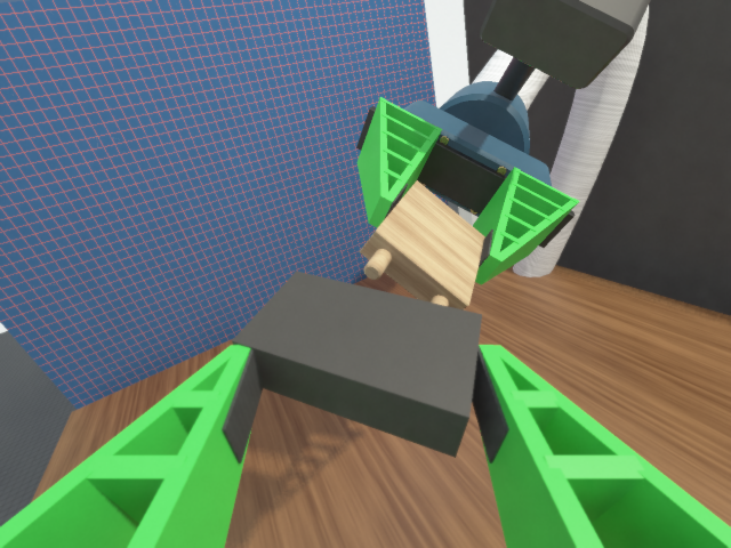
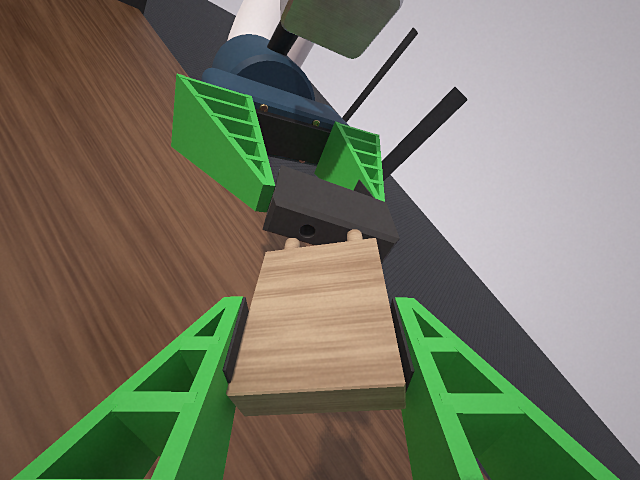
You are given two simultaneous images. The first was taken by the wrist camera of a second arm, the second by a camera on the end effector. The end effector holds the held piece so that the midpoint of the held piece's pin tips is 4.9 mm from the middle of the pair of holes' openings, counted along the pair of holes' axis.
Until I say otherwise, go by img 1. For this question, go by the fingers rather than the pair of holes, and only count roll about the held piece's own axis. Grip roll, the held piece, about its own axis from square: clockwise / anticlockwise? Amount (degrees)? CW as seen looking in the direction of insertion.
11° anticlockwise
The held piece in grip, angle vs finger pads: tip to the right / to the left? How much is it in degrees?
2° left
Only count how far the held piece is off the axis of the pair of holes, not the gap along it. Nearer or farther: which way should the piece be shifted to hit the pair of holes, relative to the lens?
Farther
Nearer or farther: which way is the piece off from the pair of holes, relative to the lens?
Nearer
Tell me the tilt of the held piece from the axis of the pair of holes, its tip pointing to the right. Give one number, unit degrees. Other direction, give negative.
-2
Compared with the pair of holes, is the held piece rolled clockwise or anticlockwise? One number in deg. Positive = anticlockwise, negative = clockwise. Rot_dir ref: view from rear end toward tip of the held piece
32
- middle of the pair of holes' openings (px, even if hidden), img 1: (377, 309)
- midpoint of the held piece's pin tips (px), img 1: (402, 297)
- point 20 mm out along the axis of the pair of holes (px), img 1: (396, 272)
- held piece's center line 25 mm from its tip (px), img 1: (423, 256)
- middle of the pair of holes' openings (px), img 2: (335, 239)
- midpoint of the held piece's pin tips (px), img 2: (323, 238)
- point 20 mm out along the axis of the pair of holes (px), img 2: (337, 275)
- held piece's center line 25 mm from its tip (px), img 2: (321, 287)
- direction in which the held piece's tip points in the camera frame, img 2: [0.03, -0.61, 0.79]
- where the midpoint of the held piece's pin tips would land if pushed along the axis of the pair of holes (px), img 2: (322, 231)
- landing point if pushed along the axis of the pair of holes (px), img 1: (398, 308)
